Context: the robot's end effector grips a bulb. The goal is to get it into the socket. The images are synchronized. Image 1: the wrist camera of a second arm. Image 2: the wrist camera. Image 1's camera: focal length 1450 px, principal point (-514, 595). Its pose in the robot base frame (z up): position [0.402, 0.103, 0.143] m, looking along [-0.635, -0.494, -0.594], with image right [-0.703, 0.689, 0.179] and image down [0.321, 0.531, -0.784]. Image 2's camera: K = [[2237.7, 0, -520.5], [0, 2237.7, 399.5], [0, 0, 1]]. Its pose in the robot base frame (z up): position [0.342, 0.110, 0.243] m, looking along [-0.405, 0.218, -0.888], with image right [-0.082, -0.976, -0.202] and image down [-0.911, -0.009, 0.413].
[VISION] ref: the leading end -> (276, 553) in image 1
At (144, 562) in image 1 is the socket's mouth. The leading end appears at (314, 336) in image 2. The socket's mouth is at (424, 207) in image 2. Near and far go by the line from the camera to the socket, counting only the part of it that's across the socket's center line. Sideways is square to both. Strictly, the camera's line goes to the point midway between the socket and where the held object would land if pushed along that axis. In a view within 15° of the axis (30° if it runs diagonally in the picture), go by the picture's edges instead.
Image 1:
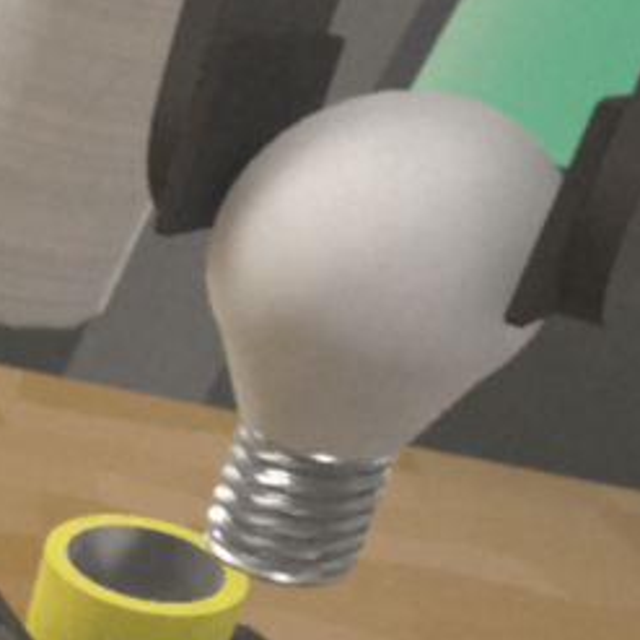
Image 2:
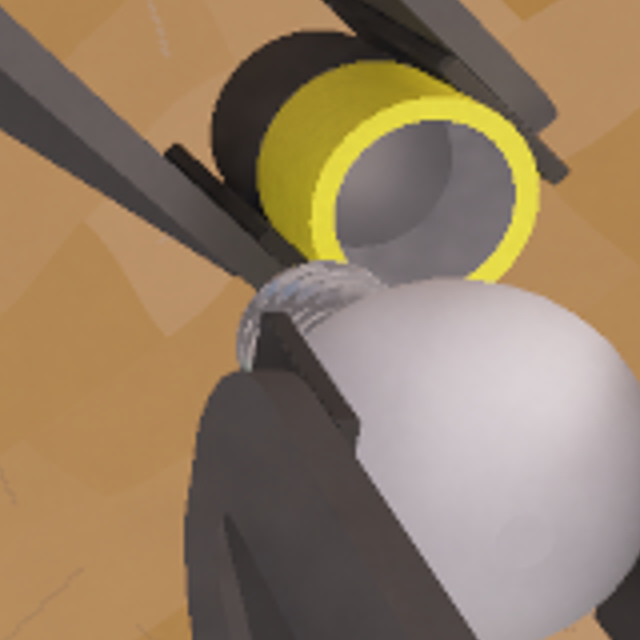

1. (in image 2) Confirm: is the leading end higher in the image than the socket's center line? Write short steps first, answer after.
Leading end at (314, 336), socket at (424, 207)
Gap along the axis ≈ 0.2 mm
Pushed straight in, it lands at (313, 335)
Its miss has a component of 130.2 px down in the image
Scale that way ≈ 13.45 px/mm
Offset = 130.2 / 13.45 = 9.7 mm
Answer: No
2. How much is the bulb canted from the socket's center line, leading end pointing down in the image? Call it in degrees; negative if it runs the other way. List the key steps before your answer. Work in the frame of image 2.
Leading end at (314, 336)
30 mm back along its center line: (472, 490)
If it were straight, that would be at (472, 490)
The difference has a component of 0.0 px up in the image
At about 15.61 px/mm, that's 0.0 / 15.61 = 0.0 mm
Its back end leans asin(0.0 / 30) = 0° that way
Answer: 0
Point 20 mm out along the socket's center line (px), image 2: (540, 288)
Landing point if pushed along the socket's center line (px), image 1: (275, 554)
